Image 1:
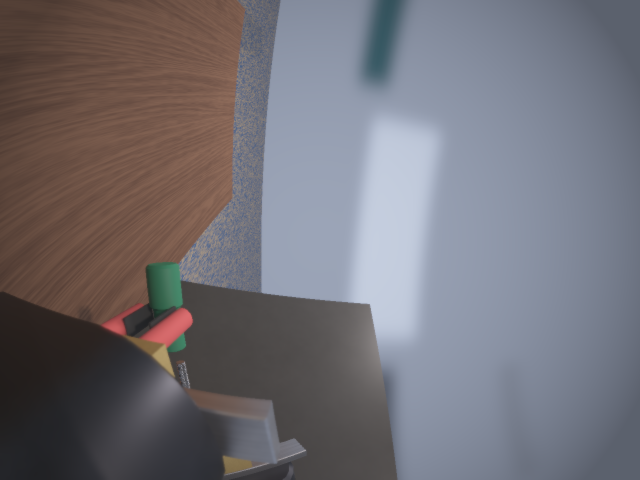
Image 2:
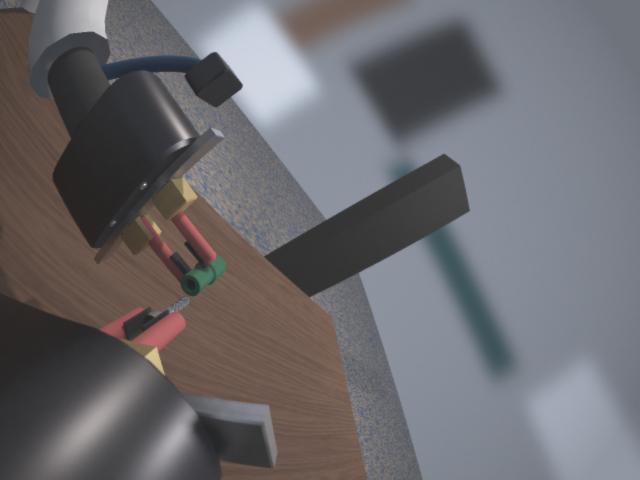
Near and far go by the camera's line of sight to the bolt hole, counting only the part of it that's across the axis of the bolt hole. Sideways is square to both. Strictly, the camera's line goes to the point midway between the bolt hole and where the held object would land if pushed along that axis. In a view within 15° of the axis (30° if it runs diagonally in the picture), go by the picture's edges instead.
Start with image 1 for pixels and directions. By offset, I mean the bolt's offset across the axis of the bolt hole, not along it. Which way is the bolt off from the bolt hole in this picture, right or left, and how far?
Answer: Right, 2.3 mm
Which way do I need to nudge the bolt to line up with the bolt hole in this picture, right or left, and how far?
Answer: Left, 2.3 mm
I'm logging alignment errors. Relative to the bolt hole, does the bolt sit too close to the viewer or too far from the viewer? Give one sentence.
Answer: It sits too far from the viewer.
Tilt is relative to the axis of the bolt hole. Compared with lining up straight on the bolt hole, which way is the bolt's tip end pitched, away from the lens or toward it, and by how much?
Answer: Away from the lens, 5°
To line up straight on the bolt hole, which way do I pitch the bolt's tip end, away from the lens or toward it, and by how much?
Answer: Toward the lens, 5°
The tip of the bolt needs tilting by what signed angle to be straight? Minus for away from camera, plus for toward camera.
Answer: +5°
